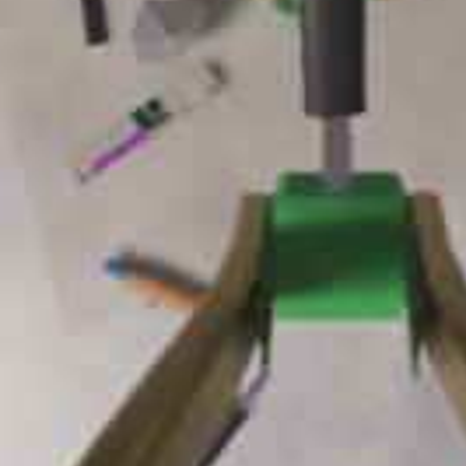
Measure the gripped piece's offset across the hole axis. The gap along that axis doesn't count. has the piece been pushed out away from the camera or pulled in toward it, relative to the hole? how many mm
pulled in toward the camera, 3 mm
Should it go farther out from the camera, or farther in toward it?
Farther out from the camera, 3 mm.
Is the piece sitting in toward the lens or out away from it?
in
